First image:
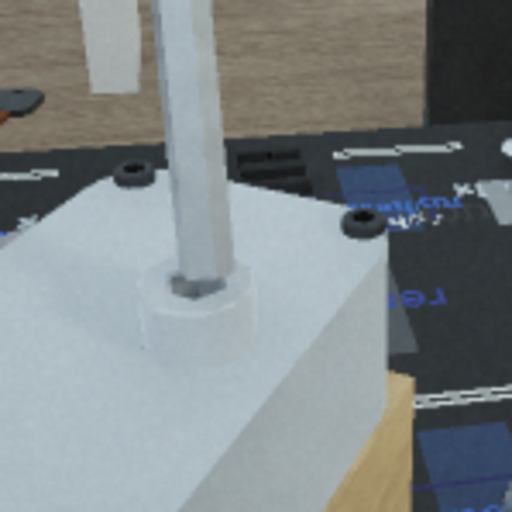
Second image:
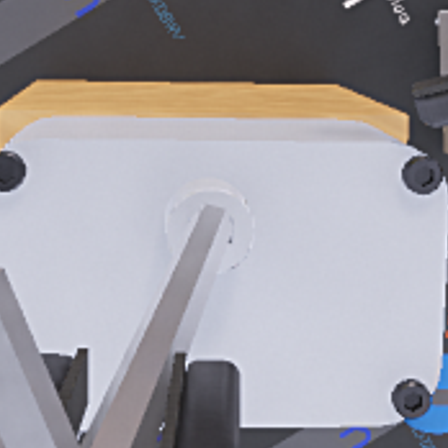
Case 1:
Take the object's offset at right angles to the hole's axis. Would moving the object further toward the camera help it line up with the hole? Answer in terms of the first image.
No
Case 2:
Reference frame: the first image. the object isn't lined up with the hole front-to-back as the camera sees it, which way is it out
forward, toward the camera
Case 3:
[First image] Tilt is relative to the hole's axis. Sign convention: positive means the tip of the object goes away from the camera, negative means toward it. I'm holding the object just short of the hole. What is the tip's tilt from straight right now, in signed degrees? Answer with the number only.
-16
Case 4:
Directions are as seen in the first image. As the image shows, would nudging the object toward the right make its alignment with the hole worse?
Yes
